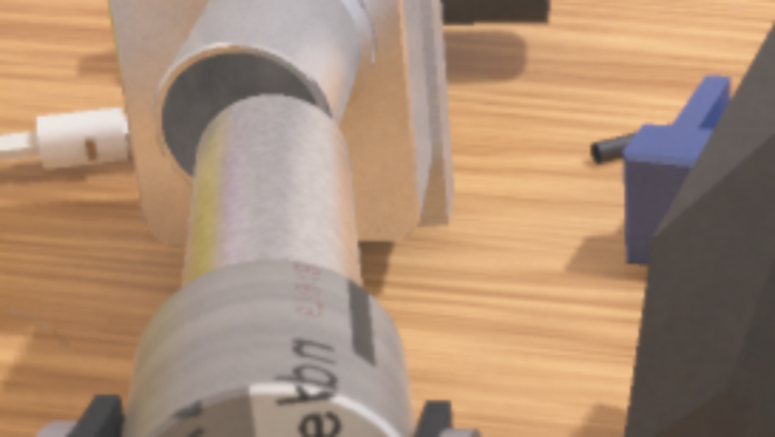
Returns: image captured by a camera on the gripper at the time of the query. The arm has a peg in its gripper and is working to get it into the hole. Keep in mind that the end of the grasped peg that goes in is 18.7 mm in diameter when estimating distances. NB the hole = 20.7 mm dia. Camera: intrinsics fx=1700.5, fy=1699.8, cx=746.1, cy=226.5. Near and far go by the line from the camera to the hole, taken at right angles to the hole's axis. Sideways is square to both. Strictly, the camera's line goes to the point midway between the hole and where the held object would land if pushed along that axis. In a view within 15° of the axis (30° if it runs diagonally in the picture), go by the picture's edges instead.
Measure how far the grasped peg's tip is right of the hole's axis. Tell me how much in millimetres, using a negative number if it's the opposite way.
5.3
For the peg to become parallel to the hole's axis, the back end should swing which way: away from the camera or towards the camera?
away
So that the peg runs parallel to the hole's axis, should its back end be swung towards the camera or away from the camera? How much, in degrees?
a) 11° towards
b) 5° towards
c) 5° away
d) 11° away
c
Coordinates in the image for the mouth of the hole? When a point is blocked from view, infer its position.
[242, 126]
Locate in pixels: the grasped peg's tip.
[273, 164]
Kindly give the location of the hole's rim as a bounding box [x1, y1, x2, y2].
[161, 52, 323, 197]
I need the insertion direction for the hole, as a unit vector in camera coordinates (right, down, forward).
[-0.08, -0.45, 0.89]
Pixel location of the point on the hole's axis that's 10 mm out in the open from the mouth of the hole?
[228, 157]
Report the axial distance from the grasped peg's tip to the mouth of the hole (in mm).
10.8 mm
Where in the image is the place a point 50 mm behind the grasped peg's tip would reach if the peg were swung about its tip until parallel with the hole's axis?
[191, 372]
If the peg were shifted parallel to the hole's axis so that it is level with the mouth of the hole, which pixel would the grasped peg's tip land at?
[287, 130]
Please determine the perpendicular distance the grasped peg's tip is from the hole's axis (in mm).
5.7 mm
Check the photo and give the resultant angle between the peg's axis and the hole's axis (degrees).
9°
